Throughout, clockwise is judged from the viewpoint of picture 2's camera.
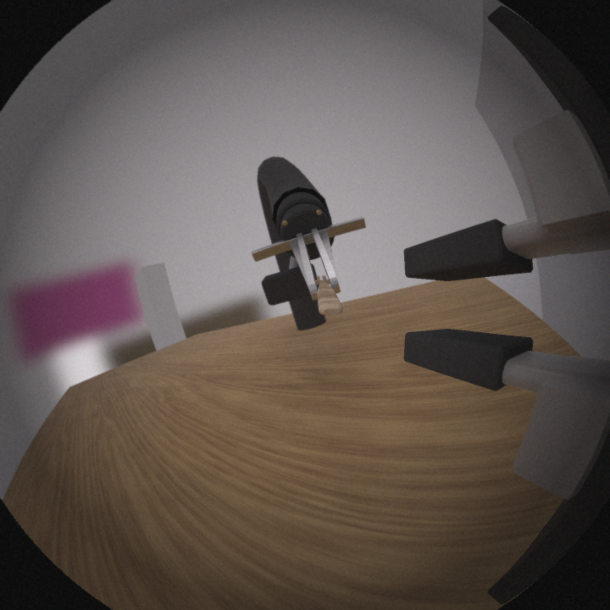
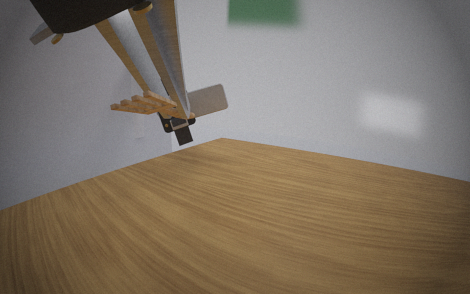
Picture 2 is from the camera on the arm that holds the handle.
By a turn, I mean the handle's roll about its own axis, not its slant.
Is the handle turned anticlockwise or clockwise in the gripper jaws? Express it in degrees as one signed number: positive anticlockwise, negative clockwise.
15
